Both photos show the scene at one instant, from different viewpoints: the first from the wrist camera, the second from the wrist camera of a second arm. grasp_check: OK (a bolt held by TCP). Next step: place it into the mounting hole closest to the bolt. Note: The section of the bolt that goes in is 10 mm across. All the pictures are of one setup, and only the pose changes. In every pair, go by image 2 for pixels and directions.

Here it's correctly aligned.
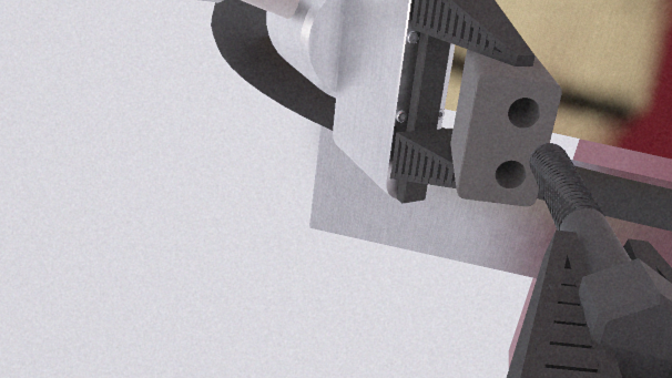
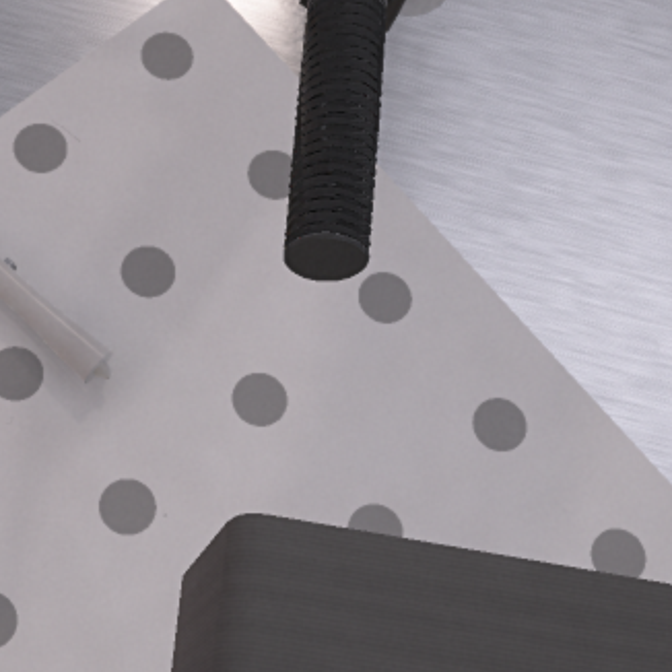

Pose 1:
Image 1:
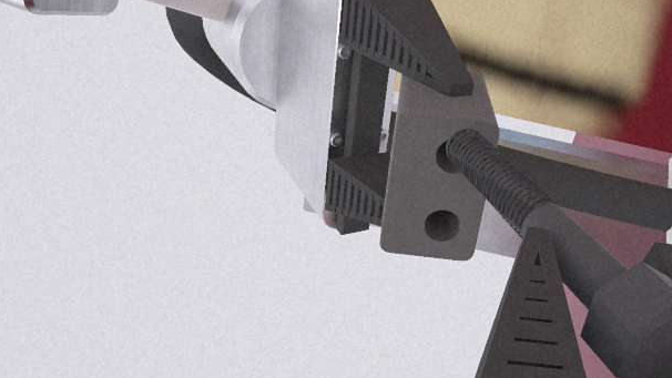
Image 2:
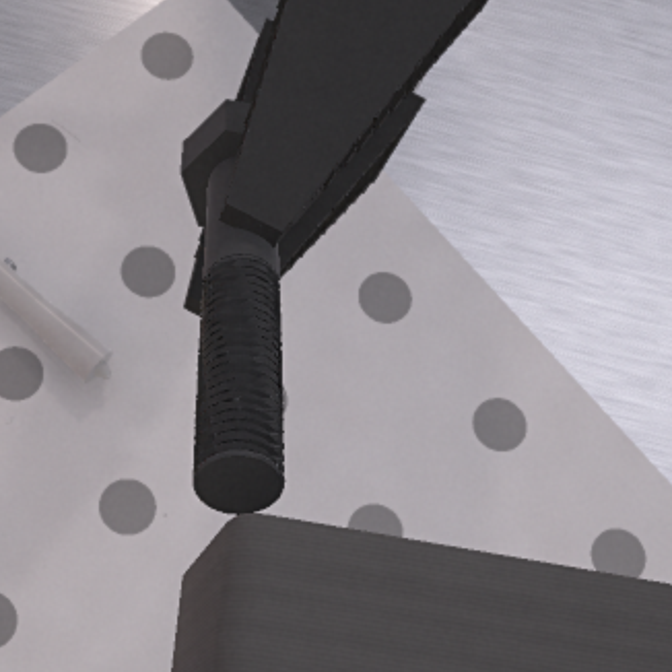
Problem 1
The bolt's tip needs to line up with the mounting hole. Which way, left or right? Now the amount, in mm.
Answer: Right, 7 mm

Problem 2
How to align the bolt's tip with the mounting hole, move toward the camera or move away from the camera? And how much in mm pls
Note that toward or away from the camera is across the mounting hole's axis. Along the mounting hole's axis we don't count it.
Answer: Away, 1 mm
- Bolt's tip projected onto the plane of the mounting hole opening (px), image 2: (230, 561)
